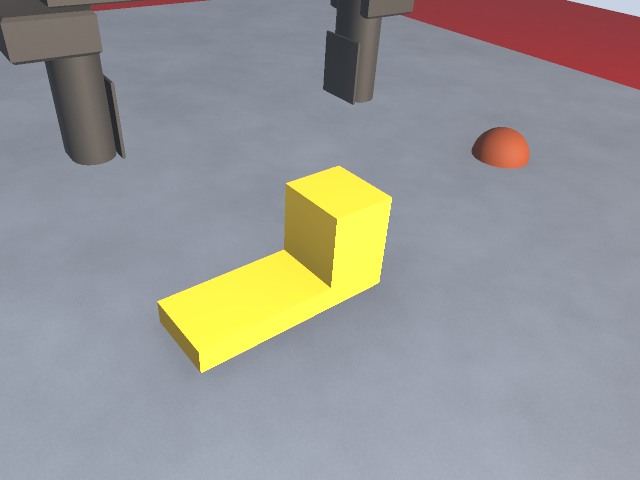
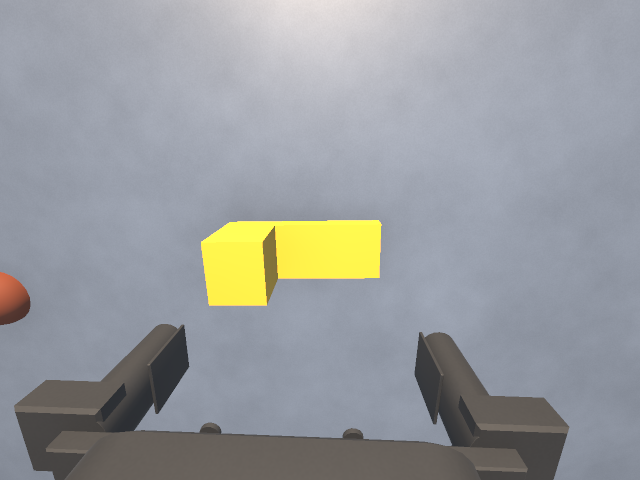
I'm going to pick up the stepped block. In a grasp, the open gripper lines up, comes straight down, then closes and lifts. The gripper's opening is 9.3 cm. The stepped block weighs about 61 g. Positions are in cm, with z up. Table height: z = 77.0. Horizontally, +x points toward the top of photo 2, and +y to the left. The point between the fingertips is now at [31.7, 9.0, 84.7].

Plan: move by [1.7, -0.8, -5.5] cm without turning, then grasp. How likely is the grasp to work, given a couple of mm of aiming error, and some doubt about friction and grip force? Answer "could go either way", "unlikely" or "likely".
unlikely

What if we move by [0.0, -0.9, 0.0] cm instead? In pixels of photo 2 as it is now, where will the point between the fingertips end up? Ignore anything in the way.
[323, 350]
